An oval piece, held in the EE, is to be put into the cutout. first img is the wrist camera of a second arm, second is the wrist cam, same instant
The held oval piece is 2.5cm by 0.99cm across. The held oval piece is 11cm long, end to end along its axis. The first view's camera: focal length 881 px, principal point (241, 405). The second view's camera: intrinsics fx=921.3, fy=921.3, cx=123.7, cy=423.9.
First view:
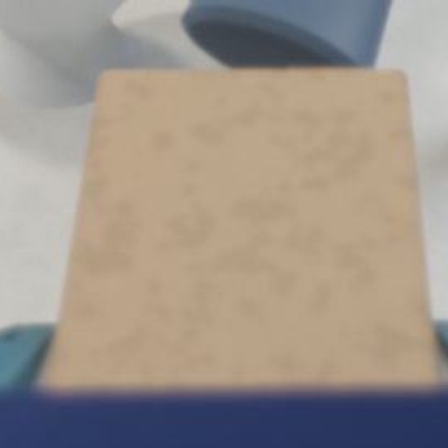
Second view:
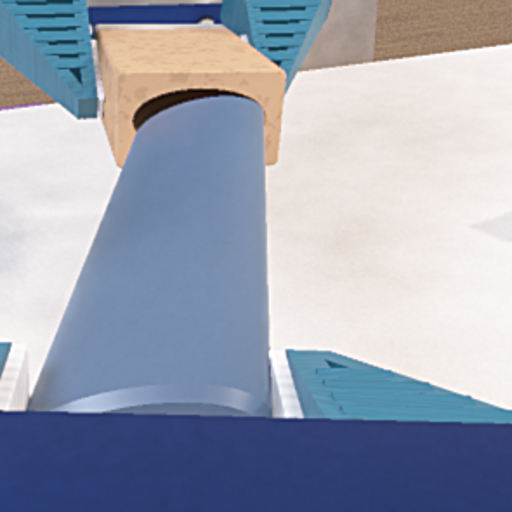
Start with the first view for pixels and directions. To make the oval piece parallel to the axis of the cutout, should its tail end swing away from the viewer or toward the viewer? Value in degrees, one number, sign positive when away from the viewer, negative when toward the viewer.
-1
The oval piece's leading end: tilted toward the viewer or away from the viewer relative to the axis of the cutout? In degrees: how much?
toward, 1°
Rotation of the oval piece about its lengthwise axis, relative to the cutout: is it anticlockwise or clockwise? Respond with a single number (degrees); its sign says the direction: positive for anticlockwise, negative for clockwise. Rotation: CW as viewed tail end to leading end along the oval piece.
+15
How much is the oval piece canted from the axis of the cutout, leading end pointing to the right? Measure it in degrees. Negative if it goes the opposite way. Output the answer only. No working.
-13
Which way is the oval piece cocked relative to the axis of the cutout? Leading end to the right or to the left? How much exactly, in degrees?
left, 13°
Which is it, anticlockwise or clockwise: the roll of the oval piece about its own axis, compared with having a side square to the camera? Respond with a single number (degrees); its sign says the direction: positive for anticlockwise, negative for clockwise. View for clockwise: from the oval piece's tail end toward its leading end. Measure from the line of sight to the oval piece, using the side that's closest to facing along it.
-2
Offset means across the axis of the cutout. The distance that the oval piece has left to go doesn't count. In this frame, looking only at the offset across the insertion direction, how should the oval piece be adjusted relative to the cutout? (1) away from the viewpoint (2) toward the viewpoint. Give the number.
1
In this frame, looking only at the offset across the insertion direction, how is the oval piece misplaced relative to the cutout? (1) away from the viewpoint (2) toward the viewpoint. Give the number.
2
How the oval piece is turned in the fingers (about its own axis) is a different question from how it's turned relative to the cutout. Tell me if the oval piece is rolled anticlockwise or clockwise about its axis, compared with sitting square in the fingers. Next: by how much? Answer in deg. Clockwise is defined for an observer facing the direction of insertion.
anticlockwise, 15°
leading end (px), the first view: (273, 61)
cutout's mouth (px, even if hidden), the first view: (253, 134)
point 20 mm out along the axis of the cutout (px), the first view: (256, 28)
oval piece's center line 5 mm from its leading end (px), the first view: (282, 37)
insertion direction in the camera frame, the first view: [-0.03, 0.85, -0.52]
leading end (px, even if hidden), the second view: (198, 125)
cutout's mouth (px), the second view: (199, 120)
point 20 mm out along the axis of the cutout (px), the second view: (218, 145)
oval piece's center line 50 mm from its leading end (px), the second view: (180, 215)
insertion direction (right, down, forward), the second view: [-0.10, -0.51, 0.85]
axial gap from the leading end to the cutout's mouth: 11.3 mm
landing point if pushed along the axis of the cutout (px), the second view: (189, 112)
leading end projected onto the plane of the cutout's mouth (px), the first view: (272, 124)
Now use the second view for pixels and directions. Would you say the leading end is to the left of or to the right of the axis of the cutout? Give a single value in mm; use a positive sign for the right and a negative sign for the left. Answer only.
-2.3
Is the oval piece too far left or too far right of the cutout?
left
